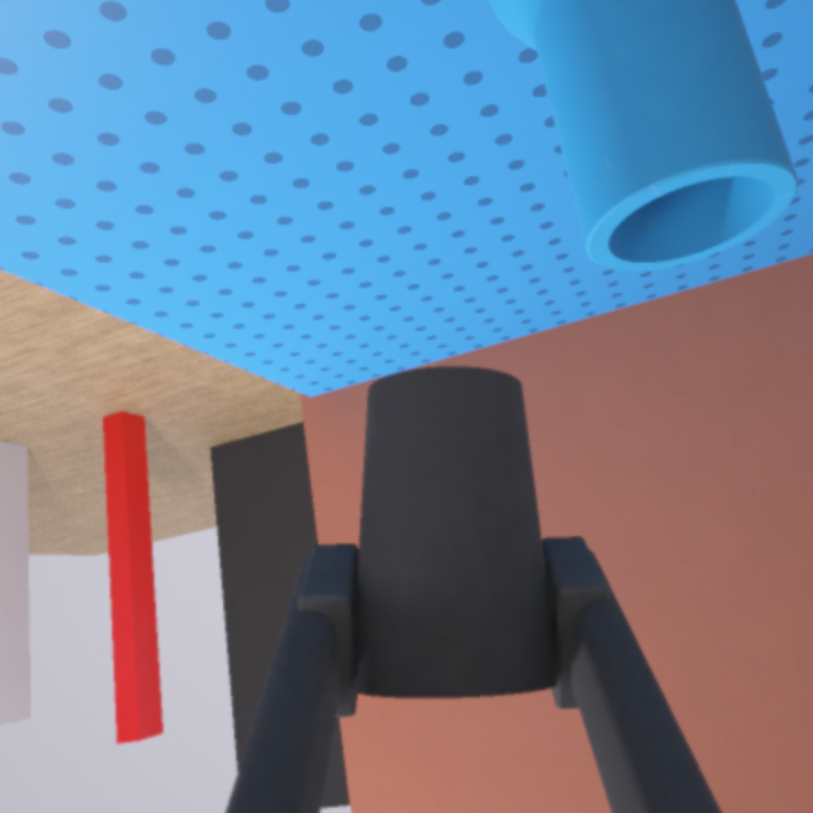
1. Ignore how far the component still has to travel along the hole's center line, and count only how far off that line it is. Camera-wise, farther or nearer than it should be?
Nearer

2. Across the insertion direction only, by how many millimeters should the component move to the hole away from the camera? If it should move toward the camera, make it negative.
+11.4 mm

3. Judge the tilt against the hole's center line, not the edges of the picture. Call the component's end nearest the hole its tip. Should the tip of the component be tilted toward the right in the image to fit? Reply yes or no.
no

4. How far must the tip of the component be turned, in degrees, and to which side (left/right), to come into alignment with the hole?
7.6 degrees, left

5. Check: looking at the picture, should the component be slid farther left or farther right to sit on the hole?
Farther right

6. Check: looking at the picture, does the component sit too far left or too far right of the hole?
Too far left
